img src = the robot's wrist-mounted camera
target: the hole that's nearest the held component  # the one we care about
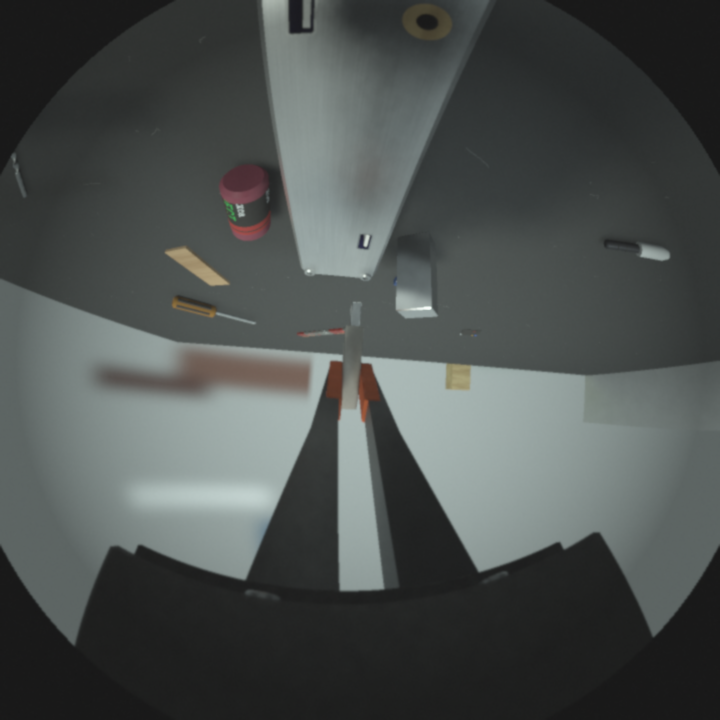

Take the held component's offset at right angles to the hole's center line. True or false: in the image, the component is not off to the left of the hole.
False
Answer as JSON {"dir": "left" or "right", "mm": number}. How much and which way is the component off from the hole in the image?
{"dir": "left", "mm": 1.7}
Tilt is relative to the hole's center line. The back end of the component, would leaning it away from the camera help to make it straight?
No
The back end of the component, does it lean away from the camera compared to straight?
Yes
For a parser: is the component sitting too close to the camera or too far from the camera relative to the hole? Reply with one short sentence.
It is too far from the camera.
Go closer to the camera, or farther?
Closer.
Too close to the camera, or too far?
Too far.
